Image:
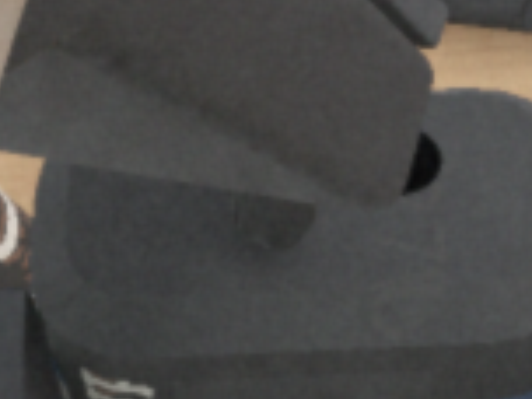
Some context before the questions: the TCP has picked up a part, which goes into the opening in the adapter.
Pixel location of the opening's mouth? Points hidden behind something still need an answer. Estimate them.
[398, 160]

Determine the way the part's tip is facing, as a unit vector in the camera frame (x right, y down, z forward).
[0.04, 0.60, 0.80]

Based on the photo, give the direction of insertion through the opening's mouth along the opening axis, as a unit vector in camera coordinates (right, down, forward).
[-0.01, 0.58, 0.82]

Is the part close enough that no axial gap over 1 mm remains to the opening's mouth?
Yes

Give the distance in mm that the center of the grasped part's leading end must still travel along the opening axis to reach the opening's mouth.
0 mm

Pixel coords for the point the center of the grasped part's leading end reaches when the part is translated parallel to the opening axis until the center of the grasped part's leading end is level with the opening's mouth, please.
[280, 233]

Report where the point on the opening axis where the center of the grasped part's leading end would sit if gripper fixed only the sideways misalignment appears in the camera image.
[398, 158]

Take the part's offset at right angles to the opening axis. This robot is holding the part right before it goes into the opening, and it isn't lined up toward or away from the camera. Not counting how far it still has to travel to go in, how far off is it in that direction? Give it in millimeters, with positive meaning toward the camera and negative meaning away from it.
+5 mm

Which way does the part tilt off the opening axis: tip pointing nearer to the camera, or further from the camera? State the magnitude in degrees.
2 degrees nearer

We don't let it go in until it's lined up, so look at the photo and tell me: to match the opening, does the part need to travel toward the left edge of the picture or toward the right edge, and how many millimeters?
Toward the right edge, 7 mm

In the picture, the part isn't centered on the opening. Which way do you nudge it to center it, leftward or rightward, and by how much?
Rightward, 7 mm

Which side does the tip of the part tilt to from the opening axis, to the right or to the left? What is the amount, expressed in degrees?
2 degrees right
